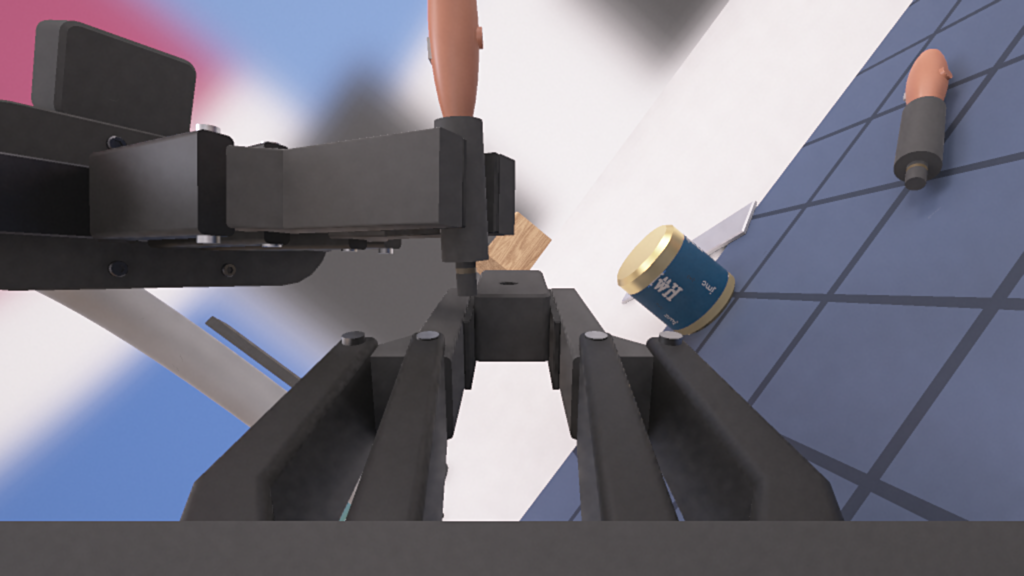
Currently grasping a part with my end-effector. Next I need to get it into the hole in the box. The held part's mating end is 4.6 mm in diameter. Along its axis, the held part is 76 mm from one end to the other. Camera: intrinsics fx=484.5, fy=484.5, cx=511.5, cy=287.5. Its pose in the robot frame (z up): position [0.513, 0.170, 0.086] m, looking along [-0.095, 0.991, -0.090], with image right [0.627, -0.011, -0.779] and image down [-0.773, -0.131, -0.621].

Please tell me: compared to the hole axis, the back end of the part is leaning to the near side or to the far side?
Far side
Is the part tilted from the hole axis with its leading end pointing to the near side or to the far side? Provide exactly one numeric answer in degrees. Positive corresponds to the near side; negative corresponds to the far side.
+5
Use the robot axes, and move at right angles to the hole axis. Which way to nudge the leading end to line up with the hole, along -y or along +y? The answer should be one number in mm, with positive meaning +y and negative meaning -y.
+30.1
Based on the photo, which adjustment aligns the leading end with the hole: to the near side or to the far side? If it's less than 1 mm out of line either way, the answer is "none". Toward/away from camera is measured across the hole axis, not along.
Far side
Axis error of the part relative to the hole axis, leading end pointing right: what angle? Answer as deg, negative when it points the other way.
+2
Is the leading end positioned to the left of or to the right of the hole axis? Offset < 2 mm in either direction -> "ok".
Left
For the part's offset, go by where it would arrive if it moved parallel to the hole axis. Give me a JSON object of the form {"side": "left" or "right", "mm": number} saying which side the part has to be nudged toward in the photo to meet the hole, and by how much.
{"side": "right", "mm": 10.5}
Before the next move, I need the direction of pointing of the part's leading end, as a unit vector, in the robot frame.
[-0.75, -0.01, -0.66]
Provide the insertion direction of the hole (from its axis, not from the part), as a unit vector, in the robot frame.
[-0.78, 0.08, -0.63]
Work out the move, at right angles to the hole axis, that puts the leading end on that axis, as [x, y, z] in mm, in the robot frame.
[7.9, 30.1, -5.8]
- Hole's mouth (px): [508, 283]
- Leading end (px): [467, 295]
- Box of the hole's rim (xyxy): [499, 281, 517, 284]
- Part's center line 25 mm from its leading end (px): [461, 183]
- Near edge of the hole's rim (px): [508, 284]
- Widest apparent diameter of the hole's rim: 18 px
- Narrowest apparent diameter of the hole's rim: 4 px
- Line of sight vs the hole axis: 78 degrees
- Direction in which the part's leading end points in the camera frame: [0.04, 0.99, 0.13]
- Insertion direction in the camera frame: [0.00, 0.98, 0.21]
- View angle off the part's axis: 82 degrees
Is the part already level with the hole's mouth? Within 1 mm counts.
No
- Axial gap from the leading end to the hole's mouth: 3.5 mm
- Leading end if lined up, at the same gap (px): [508, 271]
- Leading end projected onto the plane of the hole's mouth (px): [467, 310]
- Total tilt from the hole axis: 6 degrees
